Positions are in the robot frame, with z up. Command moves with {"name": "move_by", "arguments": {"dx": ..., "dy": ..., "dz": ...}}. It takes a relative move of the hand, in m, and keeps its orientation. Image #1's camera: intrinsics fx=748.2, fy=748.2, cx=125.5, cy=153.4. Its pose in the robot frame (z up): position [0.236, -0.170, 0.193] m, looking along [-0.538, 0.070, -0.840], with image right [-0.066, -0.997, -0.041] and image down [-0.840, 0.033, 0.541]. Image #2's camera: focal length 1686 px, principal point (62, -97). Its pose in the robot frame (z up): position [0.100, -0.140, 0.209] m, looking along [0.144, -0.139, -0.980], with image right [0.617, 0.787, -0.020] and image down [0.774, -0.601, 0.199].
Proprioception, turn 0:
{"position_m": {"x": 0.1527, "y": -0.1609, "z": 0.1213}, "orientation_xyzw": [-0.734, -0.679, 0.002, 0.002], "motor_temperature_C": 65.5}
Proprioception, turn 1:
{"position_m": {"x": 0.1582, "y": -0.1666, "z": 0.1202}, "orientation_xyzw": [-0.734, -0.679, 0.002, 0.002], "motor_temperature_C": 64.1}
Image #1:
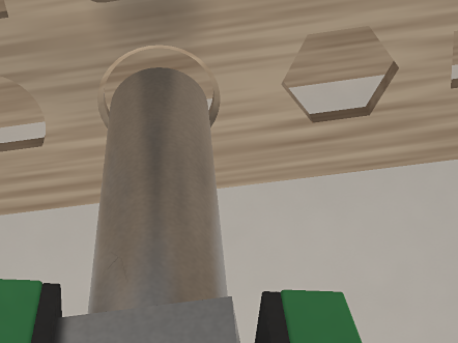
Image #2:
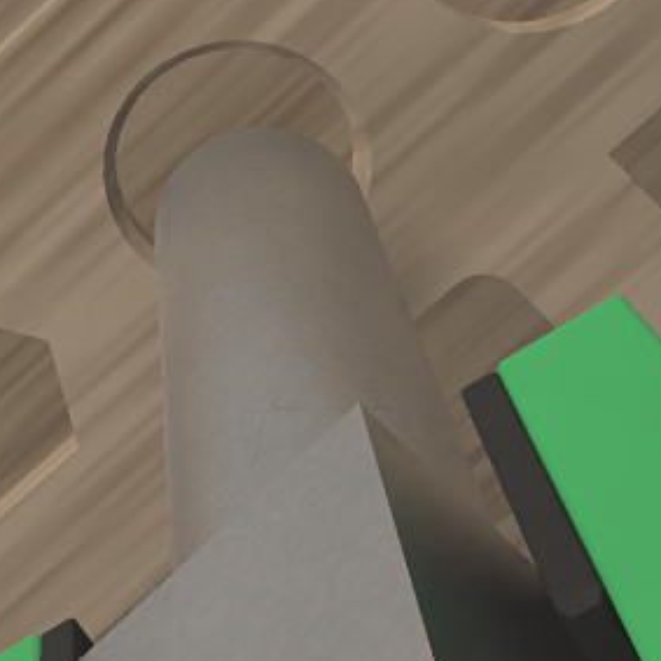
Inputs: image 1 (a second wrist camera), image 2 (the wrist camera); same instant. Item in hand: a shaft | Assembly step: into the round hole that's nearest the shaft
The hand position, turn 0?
{"x": 0.1527, "y": -0.1609, "z": 0.1213}
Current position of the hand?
{"x": 0.1582, "y": -0.1666, "z": 0.1202}
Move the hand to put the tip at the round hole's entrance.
{"name": "move_by", "arguments": {"dx": -0.0029, "dy": 0.0003, "dz": -0.0095}}
